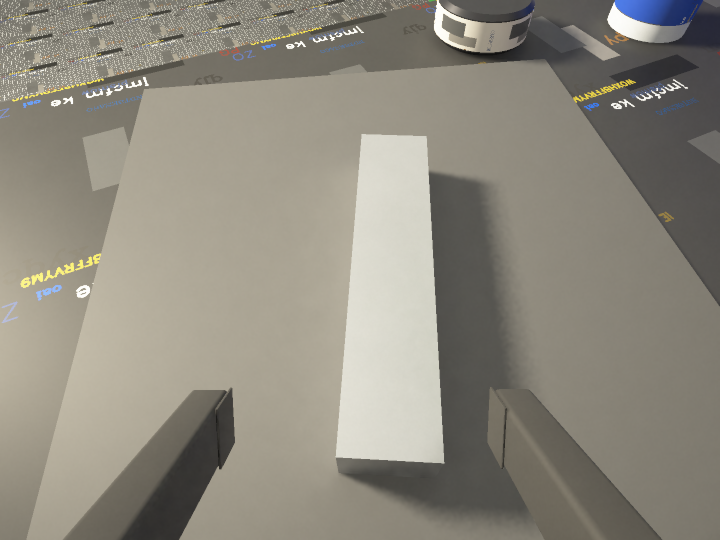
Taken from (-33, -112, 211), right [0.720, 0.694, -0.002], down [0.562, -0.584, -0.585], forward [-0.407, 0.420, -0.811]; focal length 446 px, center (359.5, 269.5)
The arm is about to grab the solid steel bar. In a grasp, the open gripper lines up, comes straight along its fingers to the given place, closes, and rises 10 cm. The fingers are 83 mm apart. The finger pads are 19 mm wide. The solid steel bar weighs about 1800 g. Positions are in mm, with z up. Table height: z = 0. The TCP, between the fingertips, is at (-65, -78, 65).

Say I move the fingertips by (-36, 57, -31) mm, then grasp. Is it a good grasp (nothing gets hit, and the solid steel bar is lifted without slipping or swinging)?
No.
